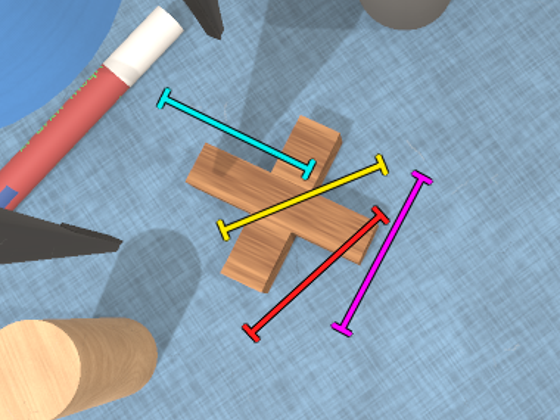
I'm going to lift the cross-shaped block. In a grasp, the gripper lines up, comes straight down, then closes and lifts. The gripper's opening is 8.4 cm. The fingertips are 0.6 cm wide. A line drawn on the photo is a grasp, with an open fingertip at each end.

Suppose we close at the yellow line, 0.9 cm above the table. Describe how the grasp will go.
It's held firmly, and lifts cleanly.
